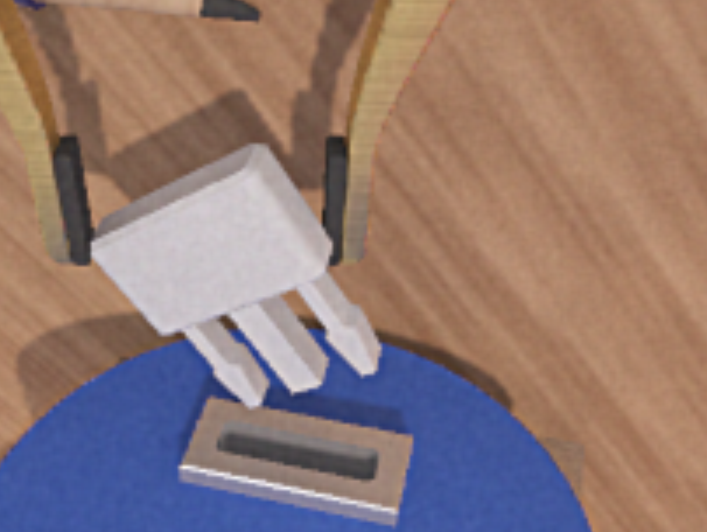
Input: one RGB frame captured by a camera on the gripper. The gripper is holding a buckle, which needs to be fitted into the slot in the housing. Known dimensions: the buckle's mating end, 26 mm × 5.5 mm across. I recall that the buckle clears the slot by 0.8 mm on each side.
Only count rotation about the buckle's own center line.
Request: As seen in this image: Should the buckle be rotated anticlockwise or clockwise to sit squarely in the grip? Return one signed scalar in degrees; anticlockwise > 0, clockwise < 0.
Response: 17
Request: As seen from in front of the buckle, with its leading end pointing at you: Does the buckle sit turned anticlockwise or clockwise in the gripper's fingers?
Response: anticlockwise
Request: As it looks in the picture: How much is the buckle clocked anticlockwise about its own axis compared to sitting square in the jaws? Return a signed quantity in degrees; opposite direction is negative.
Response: -17
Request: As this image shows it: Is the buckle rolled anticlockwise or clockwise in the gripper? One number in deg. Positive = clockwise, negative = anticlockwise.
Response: 17
